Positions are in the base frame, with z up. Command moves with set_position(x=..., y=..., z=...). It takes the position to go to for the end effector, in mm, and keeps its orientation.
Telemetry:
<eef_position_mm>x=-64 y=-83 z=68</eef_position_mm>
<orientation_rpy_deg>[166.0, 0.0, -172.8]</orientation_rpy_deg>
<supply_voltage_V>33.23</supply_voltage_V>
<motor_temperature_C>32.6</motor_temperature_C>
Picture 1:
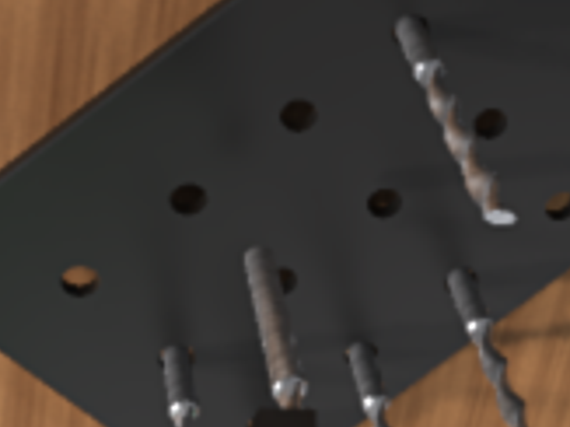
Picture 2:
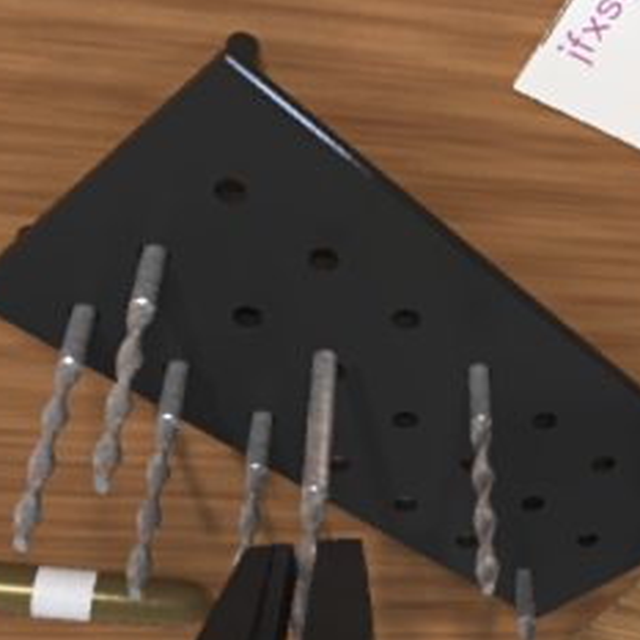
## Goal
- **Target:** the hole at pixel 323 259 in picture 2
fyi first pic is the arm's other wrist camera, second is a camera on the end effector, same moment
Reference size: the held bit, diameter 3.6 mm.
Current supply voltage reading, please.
33.23 V

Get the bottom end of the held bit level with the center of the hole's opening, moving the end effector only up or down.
set_position(x=-64, y=-83, z=53)

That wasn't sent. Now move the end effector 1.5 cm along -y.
set_position(x=-64, y=-98, z=68)
